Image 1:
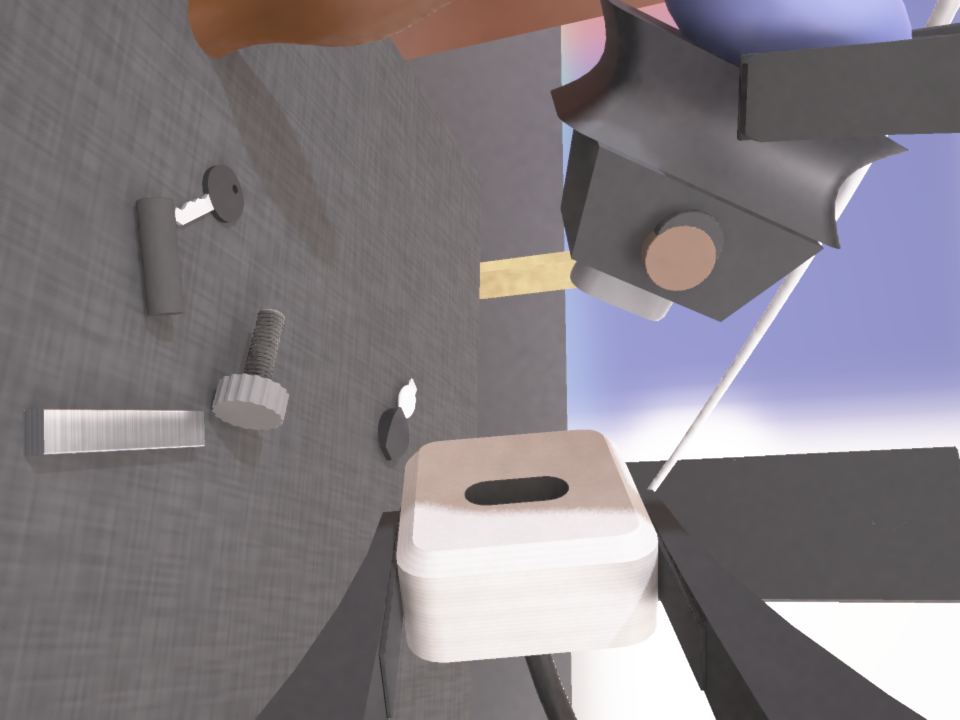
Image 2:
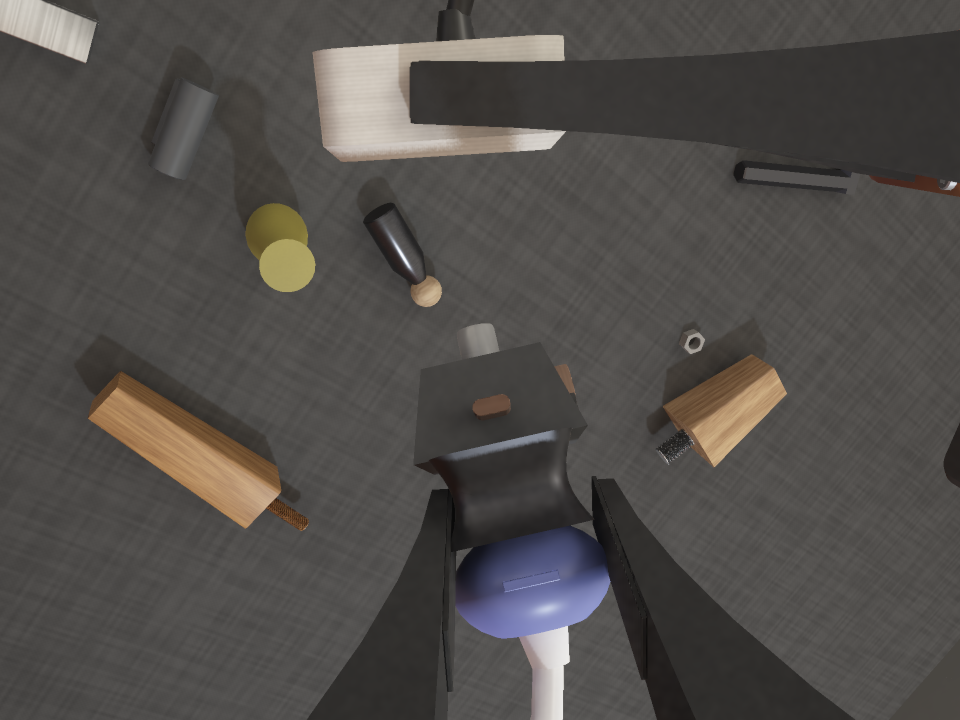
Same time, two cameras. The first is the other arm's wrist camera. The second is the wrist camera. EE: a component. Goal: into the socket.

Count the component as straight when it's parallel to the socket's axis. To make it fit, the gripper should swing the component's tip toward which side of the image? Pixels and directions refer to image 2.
Right
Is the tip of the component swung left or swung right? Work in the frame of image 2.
It's swung left.
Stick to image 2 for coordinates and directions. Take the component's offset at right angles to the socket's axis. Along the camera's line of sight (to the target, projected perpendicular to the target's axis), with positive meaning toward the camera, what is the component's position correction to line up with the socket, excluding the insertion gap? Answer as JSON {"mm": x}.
{"mm": -14.9}
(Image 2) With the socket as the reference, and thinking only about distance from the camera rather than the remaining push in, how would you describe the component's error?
Closer to the camera than the target
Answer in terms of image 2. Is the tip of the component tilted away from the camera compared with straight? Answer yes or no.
yes
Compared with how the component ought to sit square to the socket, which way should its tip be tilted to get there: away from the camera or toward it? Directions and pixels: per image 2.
Toward it
